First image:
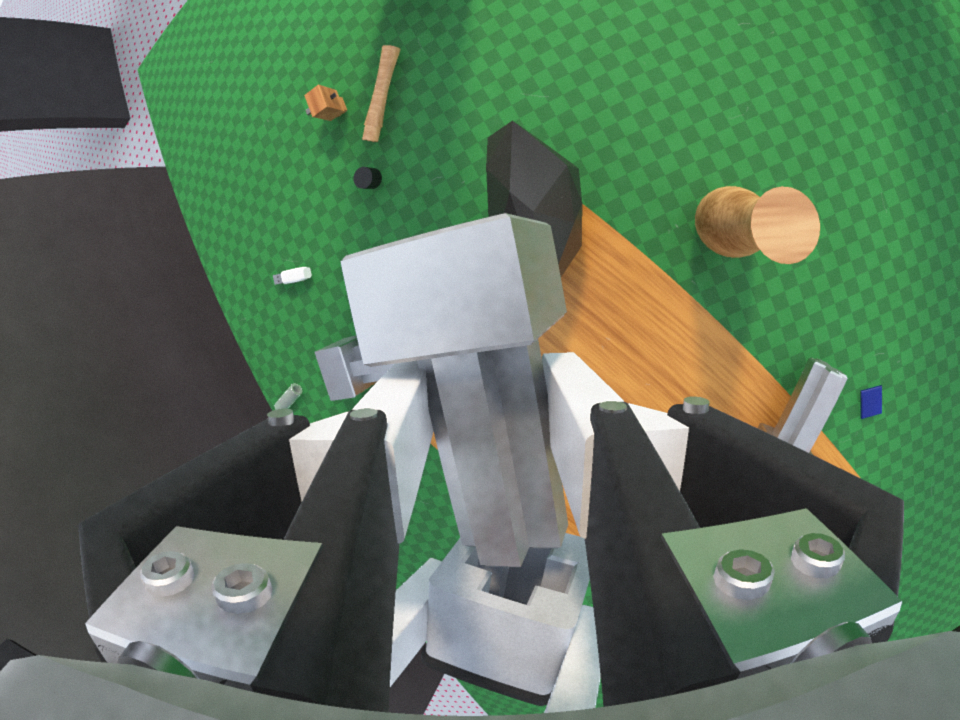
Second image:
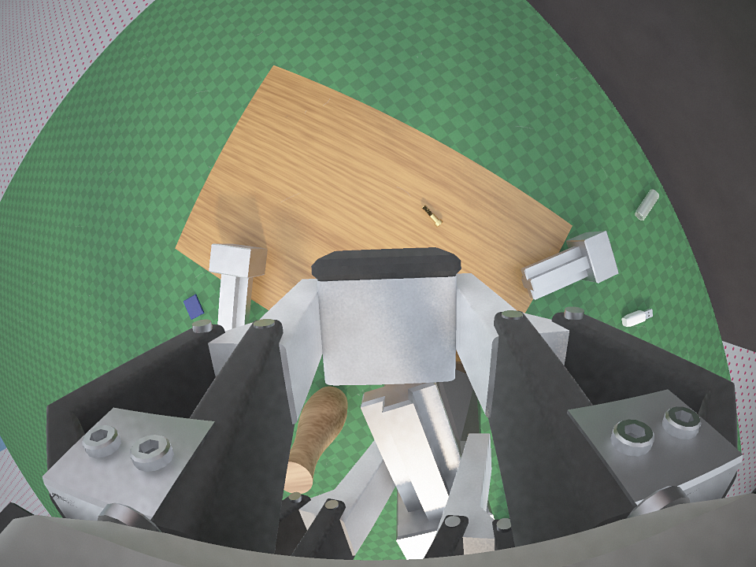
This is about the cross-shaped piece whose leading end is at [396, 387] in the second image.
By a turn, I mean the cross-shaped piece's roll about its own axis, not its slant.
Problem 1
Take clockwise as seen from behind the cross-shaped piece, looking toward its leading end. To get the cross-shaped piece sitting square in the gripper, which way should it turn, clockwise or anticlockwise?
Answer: anticlockwise
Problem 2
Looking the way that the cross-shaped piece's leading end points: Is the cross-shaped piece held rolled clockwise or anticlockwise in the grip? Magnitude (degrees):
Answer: clockwise, 20°
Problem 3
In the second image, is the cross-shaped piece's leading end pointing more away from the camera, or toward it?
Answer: toward
